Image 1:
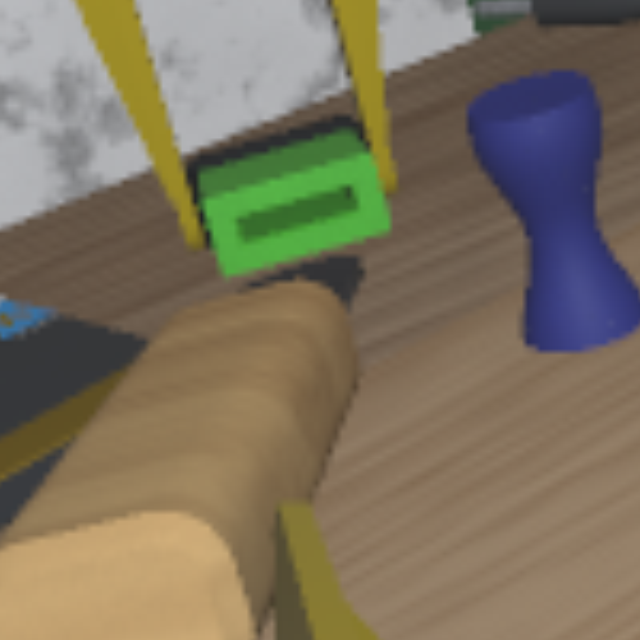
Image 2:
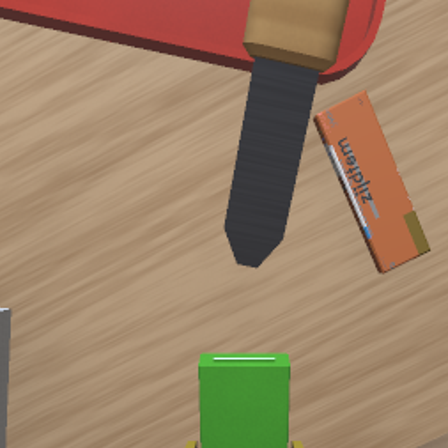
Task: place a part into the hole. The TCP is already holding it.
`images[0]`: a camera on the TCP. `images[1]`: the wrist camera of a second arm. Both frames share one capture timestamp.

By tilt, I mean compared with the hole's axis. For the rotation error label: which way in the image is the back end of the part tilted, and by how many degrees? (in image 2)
Right, 11.2°
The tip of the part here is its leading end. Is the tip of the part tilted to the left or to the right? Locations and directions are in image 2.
The tip is tilted to the left.
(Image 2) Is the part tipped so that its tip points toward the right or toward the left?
Its tip points toward the left.
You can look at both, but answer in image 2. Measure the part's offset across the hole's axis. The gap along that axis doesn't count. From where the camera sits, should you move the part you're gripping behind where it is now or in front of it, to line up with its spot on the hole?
In front
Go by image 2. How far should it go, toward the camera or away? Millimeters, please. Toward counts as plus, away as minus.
+2.8 mm
